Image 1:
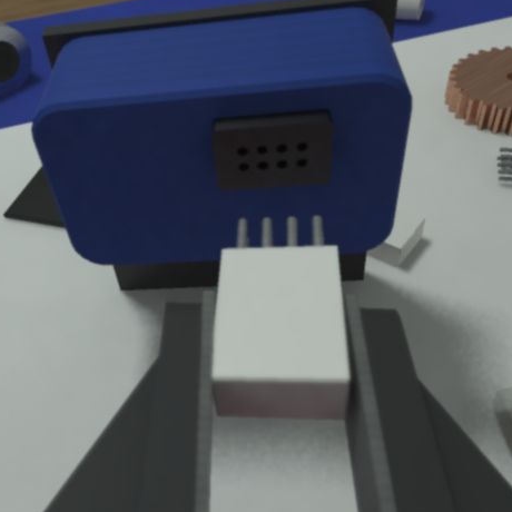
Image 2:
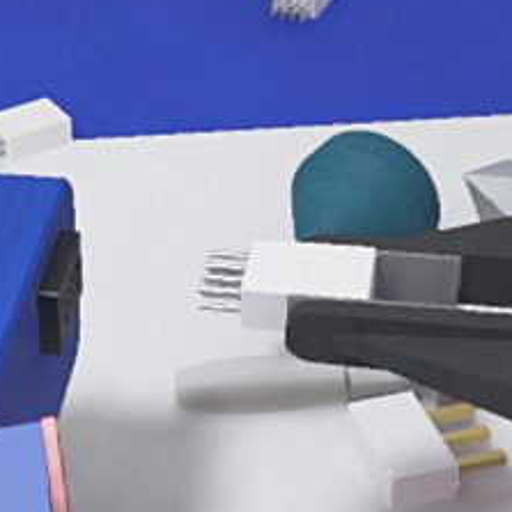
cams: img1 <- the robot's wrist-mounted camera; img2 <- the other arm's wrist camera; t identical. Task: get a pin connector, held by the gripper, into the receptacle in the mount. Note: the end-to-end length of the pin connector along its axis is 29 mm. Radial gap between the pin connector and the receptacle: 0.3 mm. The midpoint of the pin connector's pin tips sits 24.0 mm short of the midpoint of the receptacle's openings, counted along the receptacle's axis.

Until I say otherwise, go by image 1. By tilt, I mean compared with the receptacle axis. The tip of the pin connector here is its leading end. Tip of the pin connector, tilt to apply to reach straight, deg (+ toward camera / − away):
3°

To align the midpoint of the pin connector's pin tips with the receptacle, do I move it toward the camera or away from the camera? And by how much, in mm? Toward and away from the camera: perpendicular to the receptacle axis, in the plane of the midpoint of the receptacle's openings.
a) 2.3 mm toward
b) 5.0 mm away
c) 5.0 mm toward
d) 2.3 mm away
b

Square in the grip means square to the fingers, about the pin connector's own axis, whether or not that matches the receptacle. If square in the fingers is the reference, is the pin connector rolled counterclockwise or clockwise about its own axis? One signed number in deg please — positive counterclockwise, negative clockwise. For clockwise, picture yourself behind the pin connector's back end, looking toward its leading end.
7

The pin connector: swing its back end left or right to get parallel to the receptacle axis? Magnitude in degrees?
right, 3°

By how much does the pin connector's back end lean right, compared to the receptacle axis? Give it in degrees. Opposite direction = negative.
-3
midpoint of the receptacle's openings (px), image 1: (272, 158)
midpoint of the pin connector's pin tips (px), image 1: (279, 230)
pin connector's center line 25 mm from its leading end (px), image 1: (279, 370)
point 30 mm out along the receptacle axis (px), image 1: (282, 283)
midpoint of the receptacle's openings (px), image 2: (71, 292)
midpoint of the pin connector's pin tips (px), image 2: (203, 279)
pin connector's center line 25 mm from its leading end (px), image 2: (347, 290)
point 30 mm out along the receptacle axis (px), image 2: (237, 305)
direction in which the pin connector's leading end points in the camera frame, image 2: [-0.96, -0.06, 0.25]
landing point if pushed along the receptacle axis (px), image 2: (70, 269)
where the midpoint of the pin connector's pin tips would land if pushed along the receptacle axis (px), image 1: (272, 134)

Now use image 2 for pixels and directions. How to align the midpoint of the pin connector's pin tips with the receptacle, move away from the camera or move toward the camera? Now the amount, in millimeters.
away, 2.9 mm

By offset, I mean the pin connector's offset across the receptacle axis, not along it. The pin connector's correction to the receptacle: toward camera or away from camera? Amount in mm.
Away from camera, 2.9 mm.
